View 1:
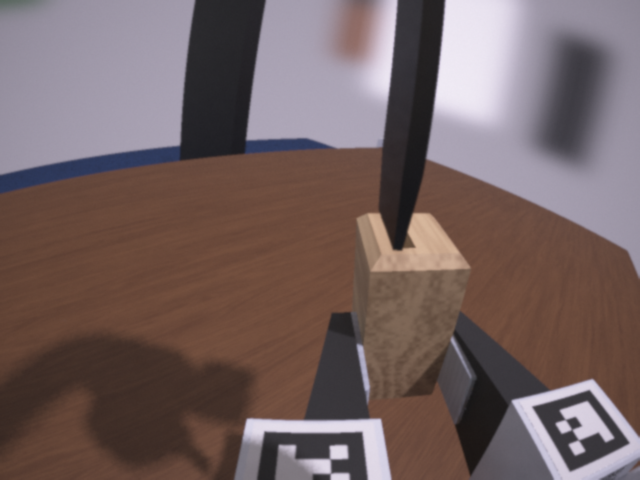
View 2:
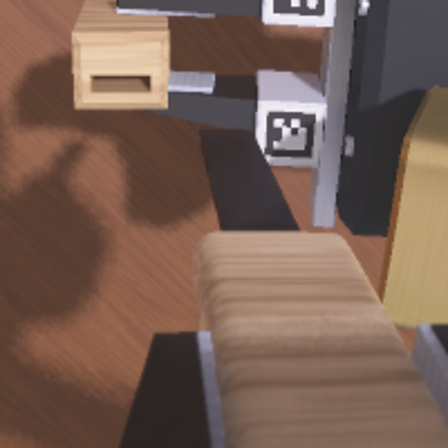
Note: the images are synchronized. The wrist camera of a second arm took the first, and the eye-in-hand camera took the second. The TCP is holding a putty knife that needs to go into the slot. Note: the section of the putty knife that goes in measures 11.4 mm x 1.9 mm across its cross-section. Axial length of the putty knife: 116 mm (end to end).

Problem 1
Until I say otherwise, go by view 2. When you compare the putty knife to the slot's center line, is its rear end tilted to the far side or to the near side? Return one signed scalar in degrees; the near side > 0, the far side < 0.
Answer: 4
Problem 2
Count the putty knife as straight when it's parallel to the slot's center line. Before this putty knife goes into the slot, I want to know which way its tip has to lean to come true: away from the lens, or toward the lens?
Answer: Toward the lens
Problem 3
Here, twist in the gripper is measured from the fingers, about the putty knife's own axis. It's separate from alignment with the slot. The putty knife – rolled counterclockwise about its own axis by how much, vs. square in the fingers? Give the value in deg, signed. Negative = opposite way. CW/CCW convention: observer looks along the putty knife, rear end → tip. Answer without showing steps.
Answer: -1
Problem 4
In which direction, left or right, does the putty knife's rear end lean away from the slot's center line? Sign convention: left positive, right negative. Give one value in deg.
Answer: -1
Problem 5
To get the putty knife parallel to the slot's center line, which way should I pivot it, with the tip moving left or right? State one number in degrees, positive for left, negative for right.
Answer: -1
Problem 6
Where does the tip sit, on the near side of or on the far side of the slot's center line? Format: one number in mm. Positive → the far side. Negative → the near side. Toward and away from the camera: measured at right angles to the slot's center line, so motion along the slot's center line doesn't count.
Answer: 8.8
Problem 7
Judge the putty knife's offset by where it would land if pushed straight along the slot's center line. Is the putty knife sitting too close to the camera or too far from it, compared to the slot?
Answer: Too far
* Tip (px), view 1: (388, 227)
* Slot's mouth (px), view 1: (396, 231)
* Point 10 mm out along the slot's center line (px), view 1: (401, 181)
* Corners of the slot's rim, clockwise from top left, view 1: (380, 216), (399, 216), (416, 248), (393, 248)
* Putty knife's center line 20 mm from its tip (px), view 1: (413, 44)
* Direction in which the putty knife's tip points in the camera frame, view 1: [-0.07, 0.88, 0.47]
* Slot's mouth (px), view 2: (120, 83)
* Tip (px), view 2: (224, 131)
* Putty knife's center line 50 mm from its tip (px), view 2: (258, 227)
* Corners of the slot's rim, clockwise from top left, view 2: (90, 75), (150, 75), (150, 92), (90, 92)
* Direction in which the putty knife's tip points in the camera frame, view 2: [-0.02, -0.35, 0.94]
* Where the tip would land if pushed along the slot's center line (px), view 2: (219, 112)
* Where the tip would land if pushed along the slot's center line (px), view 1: (380, 307)
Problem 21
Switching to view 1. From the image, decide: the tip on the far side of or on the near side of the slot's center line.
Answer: Near side
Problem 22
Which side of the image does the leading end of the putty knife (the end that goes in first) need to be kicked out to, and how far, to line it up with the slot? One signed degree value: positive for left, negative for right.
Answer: -4°
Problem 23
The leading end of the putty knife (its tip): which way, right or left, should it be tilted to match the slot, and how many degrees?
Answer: Right, 4°
